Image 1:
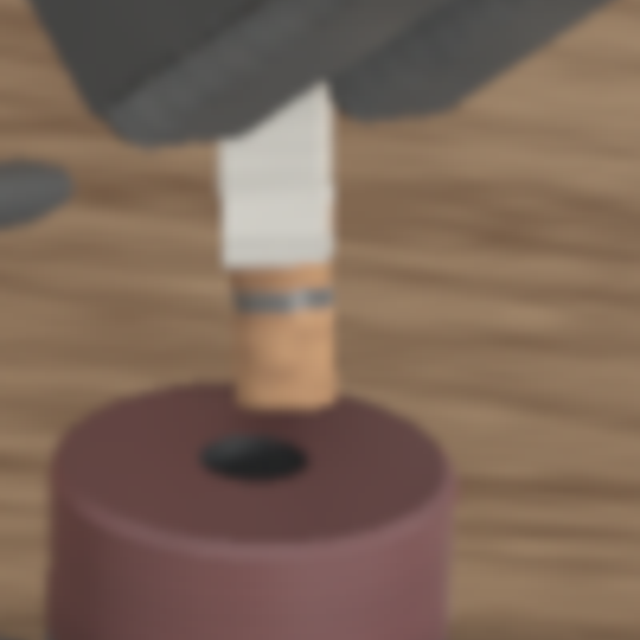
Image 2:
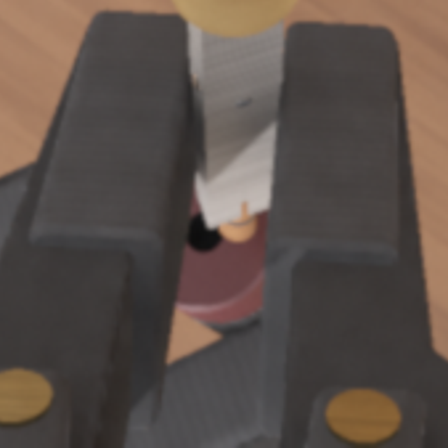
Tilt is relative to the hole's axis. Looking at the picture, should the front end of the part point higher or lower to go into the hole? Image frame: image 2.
higher
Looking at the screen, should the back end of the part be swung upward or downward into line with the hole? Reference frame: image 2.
downward
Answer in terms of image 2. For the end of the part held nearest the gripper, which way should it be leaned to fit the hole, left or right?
left
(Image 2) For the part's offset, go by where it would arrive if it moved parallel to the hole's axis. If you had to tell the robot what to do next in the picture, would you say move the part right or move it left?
I'd say move it left.
